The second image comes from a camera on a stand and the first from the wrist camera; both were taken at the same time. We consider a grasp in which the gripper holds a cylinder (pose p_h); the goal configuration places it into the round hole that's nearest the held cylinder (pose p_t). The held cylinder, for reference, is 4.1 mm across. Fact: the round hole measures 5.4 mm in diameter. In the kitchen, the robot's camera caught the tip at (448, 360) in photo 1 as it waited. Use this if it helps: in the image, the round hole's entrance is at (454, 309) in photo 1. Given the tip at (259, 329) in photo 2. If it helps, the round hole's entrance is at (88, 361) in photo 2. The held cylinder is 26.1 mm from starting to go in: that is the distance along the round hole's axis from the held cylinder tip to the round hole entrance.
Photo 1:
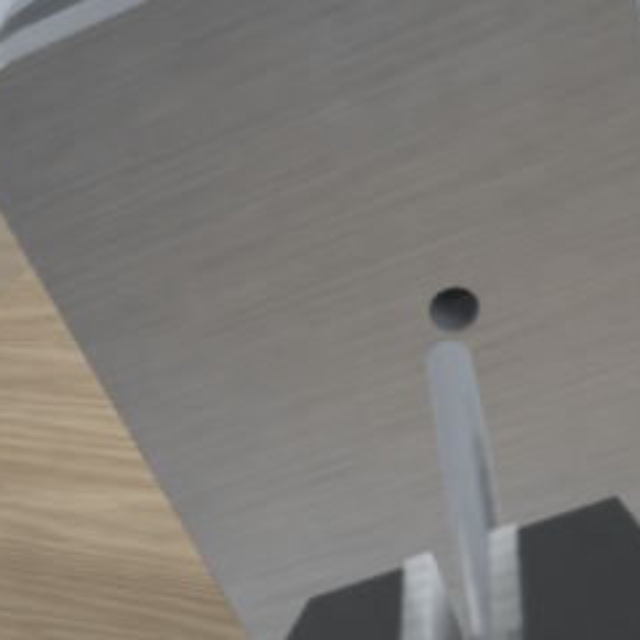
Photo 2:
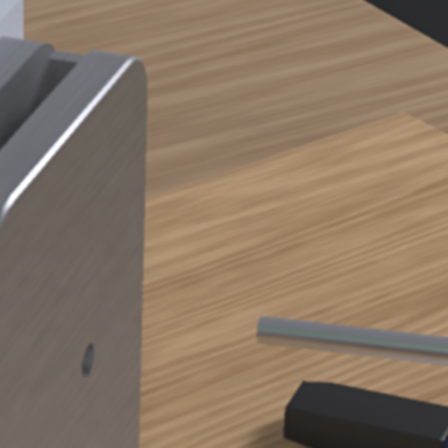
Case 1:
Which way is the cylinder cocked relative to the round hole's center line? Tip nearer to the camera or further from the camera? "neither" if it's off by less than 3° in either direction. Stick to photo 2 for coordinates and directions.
neither
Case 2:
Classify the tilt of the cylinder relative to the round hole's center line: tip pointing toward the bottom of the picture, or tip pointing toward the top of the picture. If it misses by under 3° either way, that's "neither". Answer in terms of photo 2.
Down
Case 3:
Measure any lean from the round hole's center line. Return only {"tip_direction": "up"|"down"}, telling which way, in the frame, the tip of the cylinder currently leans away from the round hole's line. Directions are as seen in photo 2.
{"tip_direction": "down"}
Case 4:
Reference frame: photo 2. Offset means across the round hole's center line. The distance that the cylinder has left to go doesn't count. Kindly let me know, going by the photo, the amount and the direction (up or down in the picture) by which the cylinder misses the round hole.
Up, 9 mm
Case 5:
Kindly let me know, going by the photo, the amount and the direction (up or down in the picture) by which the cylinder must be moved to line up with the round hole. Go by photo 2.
Down, 9 mm
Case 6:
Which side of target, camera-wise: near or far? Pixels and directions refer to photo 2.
Near.
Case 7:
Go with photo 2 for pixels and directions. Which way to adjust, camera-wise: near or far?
Far.
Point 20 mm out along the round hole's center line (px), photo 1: (466, 414)
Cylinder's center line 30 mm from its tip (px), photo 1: (481, 551)
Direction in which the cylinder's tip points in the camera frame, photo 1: [0.01, -0.65, 0.76]
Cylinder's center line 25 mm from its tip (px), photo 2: (430, 349)
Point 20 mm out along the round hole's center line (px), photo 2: (215, 385)
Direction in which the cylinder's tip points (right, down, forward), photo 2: [-0.94, -0.11, 0.32]
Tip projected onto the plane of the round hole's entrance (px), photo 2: (91, 298)
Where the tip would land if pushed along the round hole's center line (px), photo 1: (433, 225)
